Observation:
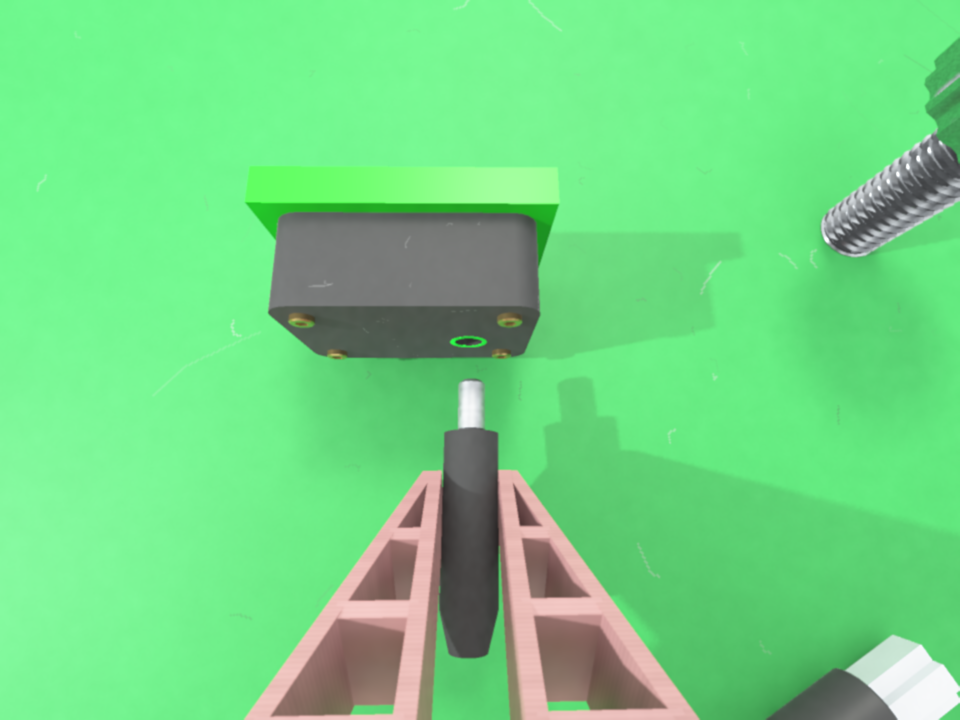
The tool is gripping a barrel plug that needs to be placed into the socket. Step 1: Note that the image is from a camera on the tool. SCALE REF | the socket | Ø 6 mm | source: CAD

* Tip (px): (471, 380)
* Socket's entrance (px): (468, 341)
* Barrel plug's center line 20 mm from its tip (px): (470, 479)
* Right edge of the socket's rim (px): (482, 341)
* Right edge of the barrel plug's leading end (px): (481, 380)
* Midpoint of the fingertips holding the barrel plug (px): (470, 492)
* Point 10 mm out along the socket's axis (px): (468, 387)
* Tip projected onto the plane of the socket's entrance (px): (471, 341)
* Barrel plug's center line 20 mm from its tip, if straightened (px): (472, 479)
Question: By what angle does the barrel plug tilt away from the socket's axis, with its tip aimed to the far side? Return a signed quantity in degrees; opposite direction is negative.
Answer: 3
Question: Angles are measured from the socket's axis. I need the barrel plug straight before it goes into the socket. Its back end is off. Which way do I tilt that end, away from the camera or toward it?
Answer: Away from the camera.
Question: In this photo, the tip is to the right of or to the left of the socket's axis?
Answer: Right
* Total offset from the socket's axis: 1 mm
